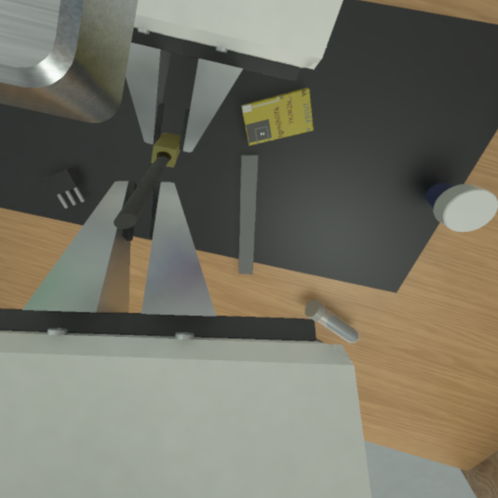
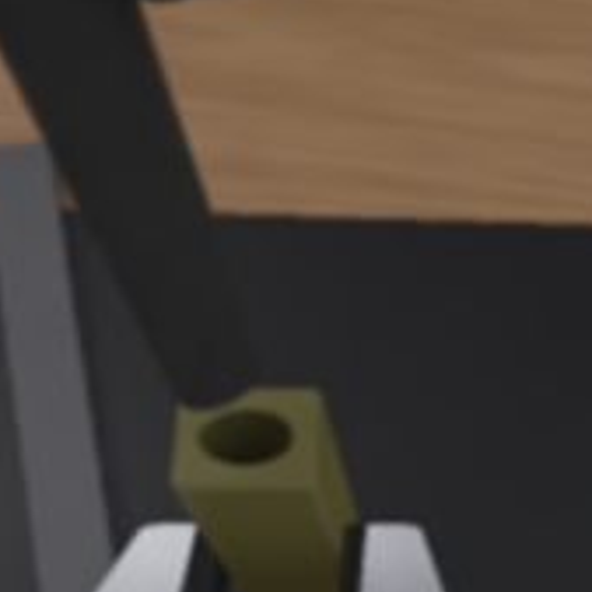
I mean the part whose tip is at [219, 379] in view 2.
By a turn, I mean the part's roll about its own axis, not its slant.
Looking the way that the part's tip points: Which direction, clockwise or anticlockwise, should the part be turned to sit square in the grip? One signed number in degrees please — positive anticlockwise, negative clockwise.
-22
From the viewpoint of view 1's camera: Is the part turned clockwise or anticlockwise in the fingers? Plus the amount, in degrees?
22 degrees anticlockwise
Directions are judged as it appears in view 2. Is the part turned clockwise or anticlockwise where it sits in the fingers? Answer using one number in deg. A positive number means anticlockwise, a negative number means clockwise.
22
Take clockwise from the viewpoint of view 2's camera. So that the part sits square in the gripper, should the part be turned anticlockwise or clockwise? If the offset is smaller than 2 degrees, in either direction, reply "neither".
Clockwise
